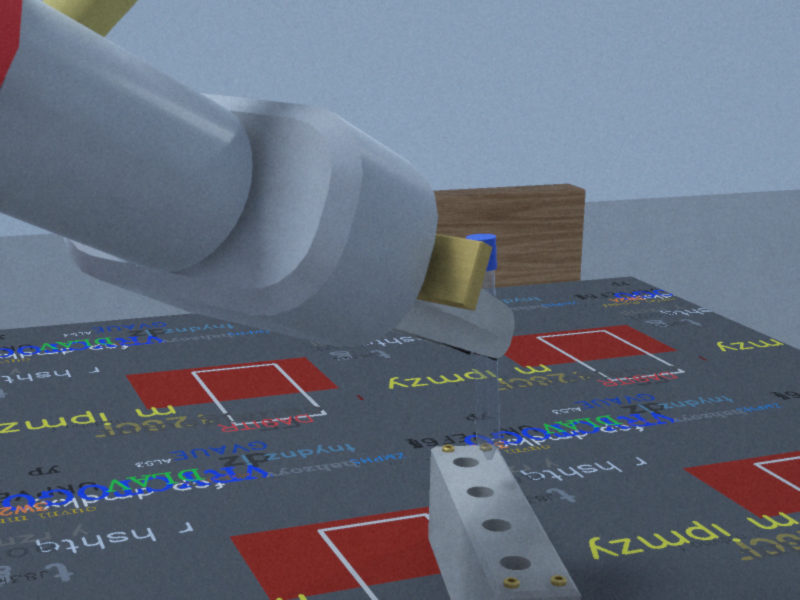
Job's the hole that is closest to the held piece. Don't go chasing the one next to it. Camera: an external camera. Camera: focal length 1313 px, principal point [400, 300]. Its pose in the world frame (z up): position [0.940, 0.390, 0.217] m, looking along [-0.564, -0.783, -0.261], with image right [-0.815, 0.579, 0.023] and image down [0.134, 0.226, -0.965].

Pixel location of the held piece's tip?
[489, 459]

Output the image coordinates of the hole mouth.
[480, 492]

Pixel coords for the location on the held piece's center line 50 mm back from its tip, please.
[483, 317]

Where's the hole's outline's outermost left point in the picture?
[466, 491]

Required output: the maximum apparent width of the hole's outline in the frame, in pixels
28 px

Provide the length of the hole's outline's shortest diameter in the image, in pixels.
11 px

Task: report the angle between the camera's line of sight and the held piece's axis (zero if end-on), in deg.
69°

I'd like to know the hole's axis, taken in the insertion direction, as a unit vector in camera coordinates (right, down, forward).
[-0.02, 0.96, 0.26]

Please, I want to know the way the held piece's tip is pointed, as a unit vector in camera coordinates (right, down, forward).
[0.05, 0.97, 0.24]

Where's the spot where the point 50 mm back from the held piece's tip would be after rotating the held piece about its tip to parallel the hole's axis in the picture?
[495, 318]

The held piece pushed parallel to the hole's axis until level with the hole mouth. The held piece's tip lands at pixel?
[487, 487]

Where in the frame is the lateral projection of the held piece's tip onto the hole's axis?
[481, 463]

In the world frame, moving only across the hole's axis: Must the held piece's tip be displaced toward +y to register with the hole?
Yes

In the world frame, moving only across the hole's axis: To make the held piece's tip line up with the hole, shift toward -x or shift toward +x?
+x

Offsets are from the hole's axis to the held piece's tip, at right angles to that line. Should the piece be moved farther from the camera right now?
No

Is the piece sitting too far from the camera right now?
Yes

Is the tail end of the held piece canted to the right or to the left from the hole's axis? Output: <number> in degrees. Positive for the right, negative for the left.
-4

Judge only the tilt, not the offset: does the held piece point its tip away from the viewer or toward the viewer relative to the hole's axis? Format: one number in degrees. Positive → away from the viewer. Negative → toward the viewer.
-1

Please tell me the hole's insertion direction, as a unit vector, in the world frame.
[0.00, 0.00, -1.00]

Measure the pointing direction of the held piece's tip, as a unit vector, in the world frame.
[-0.05, 0.06, -1.00]
